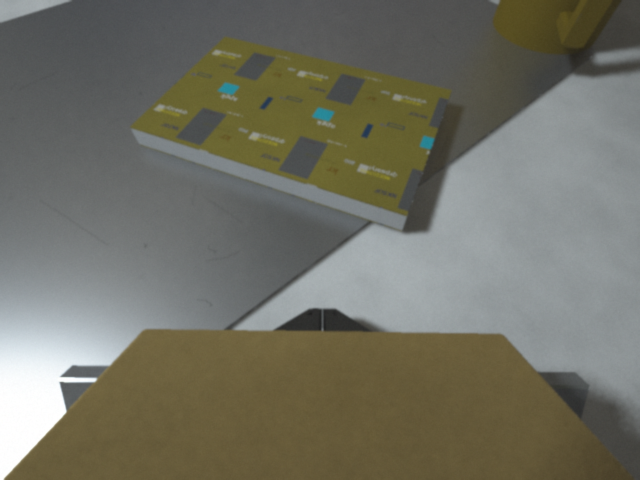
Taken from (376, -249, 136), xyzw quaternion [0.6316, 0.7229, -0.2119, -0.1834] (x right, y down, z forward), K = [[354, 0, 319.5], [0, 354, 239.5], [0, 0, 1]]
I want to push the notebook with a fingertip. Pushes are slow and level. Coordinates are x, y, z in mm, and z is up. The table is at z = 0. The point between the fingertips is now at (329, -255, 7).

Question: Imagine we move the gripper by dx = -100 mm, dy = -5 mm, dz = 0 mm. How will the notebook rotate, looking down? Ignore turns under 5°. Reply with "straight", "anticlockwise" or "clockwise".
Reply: anticlockwise
